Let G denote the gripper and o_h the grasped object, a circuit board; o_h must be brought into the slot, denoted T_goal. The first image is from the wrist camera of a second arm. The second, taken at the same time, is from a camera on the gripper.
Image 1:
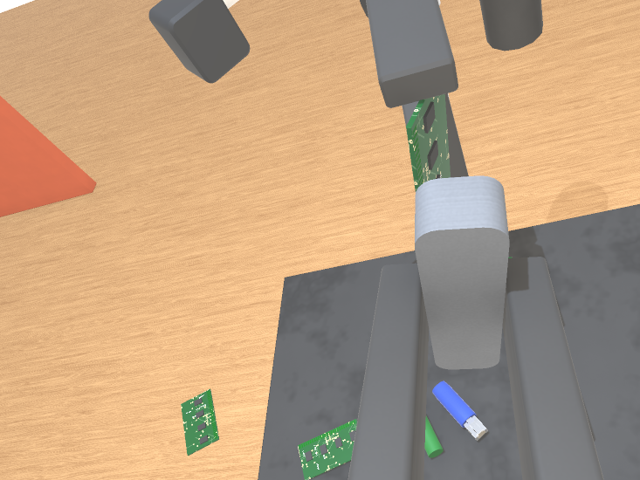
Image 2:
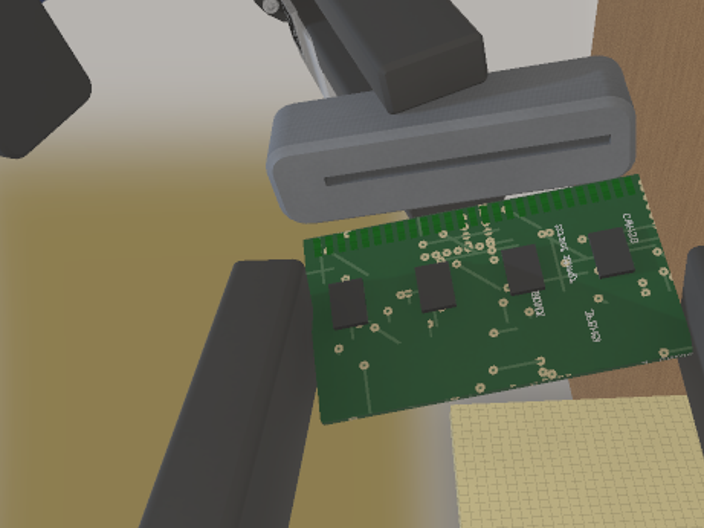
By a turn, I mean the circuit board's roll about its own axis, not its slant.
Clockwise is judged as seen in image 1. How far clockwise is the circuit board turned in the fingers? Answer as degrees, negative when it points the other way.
3
